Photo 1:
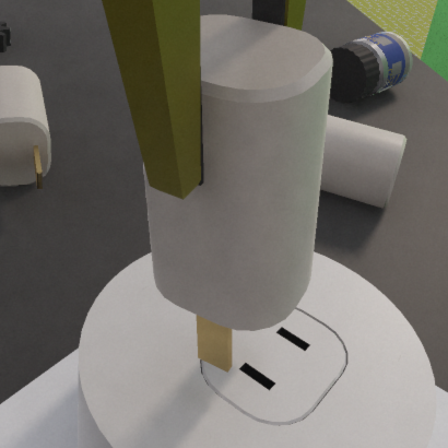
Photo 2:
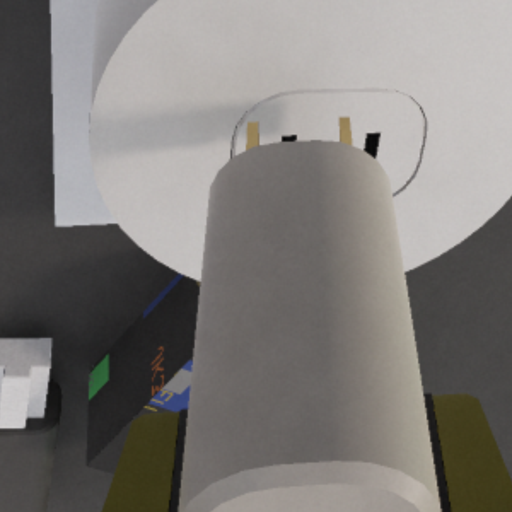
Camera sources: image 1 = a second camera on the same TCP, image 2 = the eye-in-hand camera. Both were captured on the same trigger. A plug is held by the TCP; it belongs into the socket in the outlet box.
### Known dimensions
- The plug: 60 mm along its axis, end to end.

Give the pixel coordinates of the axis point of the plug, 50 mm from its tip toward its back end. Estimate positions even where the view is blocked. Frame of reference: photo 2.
(308, 466)
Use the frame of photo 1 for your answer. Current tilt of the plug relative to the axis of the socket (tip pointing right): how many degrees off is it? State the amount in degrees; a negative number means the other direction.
+6
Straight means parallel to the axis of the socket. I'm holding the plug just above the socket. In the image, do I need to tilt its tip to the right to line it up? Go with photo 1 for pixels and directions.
No
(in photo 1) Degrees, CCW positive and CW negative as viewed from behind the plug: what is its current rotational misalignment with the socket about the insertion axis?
8°
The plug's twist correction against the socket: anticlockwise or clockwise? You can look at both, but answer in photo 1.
The twist correction is clockwise.
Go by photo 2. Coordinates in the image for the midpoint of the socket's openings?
(329, 152)
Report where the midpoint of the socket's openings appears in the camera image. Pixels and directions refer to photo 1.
(275, 356)
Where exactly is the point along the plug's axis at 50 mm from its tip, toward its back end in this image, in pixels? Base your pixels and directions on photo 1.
(232, 111)
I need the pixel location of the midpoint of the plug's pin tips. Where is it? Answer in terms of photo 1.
(232, 338)
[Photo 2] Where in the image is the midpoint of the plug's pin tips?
(299, 136)
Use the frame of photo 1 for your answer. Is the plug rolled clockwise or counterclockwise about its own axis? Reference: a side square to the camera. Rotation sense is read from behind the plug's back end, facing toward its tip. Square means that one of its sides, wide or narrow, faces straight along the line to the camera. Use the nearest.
clockwise
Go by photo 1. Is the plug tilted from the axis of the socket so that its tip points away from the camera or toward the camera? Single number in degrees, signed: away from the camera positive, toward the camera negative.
+6
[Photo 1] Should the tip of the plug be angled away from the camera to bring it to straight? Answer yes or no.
no
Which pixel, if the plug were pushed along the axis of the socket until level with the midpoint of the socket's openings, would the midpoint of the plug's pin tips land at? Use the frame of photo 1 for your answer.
(229, 354)
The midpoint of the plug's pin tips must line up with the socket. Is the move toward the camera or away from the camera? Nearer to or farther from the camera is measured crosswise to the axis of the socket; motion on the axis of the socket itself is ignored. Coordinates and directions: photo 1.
away
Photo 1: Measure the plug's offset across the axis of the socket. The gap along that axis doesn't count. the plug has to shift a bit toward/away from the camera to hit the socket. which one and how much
away, 2 mm
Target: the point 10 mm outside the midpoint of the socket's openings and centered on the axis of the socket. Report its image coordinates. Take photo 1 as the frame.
(284, 319)
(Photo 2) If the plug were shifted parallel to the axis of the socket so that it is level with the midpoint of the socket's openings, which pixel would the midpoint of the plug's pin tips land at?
(295, 116)
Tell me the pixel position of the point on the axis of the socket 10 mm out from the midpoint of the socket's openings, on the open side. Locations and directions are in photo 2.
(341, 200)
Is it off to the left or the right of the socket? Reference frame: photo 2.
left
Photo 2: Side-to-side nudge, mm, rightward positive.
4 mm
